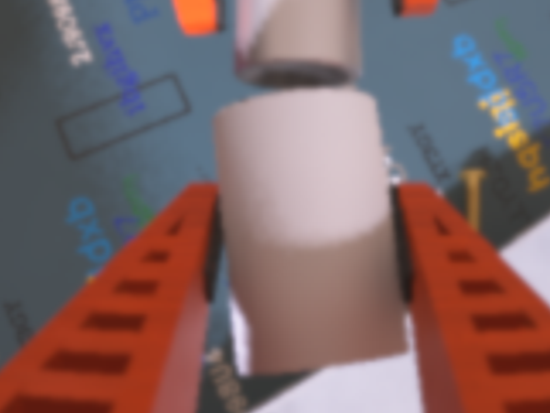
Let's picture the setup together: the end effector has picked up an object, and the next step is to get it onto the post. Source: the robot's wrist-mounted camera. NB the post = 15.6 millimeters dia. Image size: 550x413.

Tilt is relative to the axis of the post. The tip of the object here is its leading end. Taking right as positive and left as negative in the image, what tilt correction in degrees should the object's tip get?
6.9°
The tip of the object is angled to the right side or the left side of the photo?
It is angled to the left side.
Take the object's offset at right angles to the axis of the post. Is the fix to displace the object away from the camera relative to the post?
No
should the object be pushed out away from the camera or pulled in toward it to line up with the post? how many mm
pulled in toward the camera, 6 mm
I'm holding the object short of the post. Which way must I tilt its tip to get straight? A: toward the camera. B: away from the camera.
A
